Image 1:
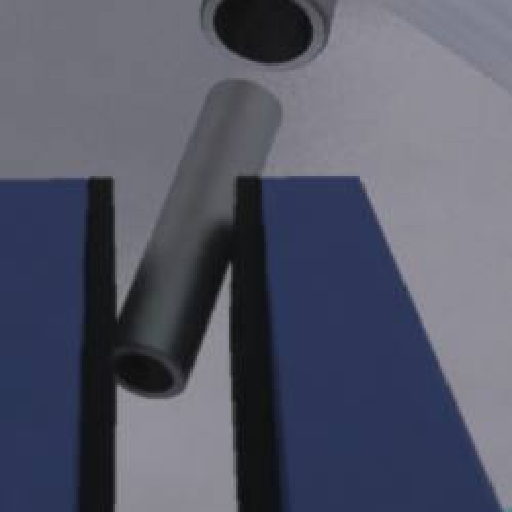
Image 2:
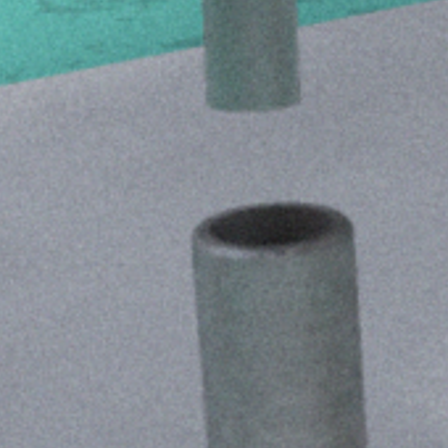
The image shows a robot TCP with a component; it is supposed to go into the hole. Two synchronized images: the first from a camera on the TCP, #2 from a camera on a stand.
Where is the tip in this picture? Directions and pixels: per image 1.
(244, 106)
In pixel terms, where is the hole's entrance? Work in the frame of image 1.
(263, 27)
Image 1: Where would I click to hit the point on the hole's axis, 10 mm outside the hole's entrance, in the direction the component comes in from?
(240, 115)
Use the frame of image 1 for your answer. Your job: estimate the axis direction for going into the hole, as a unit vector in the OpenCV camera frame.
[0.18, -0.67, 0.72]
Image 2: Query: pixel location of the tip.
(253, 102)
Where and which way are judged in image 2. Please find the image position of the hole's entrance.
(271, 225)
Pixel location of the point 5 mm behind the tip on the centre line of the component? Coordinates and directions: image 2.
(250, 26)
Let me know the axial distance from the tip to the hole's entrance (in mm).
8.4 mm
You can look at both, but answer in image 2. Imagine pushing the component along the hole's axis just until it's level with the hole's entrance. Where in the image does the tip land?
(262, 225)
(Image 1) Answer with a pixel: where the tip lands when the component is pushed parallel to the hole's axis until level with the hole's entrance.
(263, 33)
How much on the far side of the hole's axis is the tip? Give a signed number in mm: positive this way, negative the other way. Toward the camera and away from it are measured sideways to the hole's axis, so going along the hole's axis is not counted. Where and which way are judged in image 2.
0.3
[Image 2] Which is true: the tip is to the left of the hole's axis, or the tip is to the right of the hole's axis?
left
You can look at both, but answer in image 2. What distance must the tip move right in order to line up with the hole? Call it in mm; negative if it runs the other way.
0.6
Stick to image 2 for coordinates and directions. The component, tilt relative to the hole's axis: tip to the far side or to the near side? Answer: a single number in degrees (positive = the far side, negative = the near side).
-5
